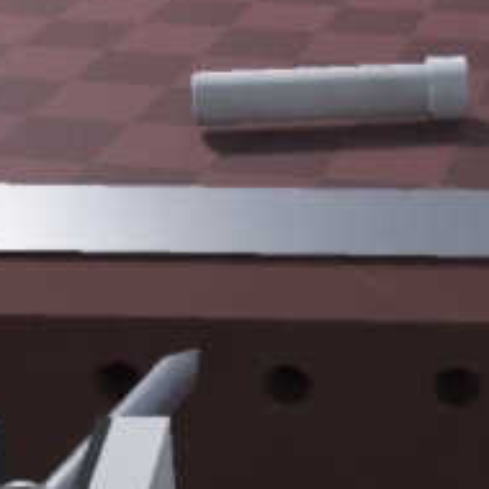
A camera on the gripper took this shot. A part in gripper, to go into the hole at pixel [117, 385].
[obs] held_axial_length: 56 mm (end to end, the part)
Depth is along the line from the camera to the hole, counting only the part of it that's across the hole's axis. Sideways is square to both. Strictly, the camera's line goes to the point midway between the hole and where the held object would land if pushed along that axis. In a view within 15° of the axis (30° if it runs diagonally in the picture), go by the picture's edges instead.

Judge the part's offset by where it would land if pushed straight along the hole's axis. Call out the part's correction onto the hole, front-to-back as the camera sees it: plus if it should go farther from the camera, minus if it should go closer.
+35.9 mm

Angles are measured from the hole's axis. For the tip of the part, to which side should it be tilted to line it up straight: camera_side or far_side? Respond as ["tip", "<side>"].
["tip", "camera_side"]

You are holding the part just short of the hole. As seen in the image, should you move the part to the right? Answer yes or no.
No

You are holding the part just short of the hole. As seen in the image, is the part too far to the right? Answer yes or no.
Yes

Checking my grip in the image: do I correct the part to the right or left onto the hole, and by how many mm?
Left, 9.4 mm

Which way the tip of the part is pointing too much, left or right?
It points too much to the right.

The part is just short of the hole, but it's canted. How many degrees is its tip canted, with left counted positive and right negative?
-11°

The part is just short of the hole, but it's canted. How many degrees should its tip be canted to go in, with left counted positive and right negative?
+11°
